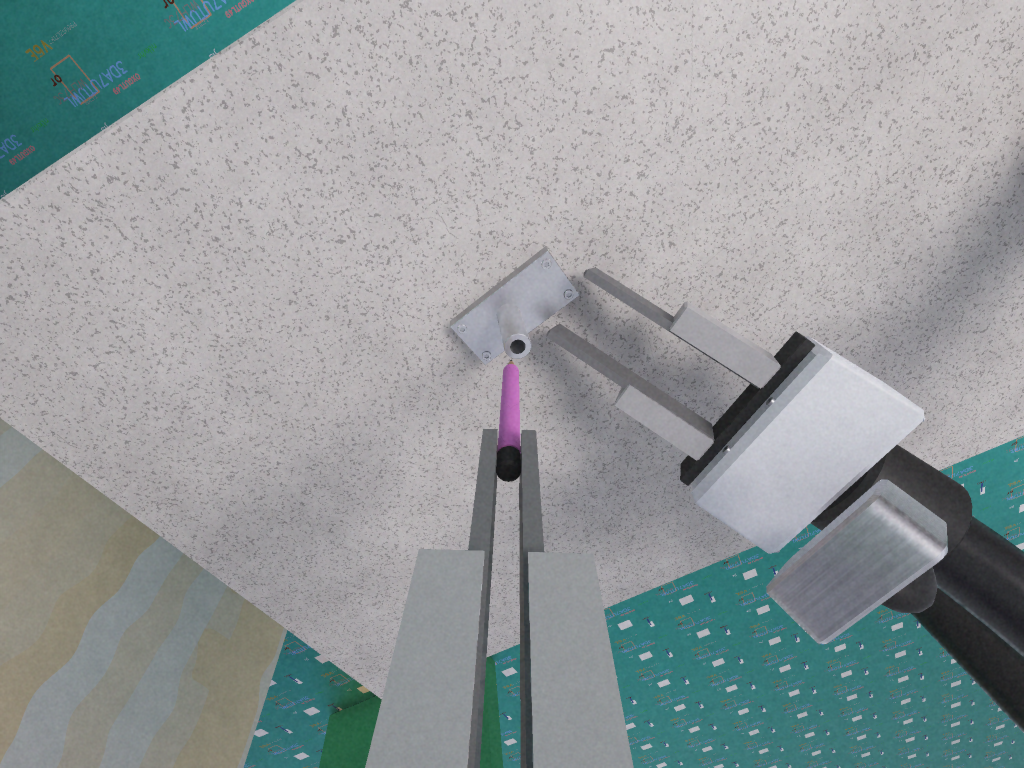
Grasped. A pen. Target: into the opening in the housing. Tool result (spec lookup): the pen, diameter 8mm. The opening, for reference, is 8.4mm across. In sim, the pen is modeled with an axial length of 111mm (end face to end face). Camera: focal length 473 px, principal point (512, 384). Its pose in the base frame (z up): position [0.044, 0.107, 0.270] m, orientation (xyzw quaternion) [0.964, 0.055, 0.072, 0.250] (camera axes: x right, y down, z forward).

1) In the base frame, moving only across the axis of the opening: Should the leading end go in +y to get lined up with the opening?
yes
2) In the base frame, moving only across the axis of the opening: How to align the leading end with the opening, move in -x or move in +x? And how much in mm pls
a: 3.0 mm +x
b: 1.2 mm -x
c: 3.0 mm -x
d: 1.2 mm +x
a
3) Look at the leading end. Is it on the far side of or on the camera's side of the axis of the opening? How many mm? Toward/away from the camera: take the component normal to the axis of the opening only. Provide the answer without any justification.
far side, 5.2 mm
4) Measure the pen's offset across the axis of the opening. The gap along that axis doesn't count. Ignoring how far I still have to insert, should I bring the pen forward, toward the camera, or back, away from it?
I should bring it forward.
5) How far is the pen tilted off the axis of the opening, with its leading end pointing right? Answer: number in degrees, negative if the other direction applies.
5
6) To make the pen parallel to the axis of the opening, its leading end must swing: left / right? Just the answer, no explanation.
left
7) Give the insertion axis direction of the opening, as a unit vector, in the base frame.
[0.00, 0.00, -1.00]
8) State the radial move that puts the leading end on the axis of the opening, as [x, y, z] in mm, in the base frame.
[3.0, 6.8, 0.0]
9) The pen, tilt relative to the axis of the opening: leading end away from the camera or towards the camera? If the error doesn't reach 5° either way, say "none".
away
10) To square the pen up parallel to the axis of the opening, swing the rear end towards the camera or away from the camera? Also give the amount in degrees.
away, 9°
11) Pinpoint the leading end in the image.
(511, 360)
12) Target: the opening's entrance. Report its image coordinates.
(517, 346)
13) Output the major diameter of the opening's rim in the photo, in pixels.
16 px
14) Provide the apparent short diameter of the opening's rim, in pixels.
14 px
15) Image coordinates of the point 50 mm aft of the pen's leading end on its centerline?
(510, 396)
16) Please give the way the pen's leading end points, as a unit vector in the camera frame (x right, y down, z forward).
[0.01, -0.37, 0.93]
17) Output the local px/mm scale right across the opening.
1.9
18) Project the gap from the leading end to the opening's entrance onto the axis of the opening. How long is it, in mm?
3.1 mm
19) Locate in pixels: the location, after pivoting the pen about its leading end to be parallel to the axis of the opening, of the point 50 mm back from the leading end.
(523, 410)
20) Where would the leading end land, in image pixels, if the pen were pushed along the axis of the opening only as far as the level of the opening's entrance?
(510, 357)
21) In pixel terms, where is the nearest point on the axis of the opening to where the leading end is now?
(518, 349)
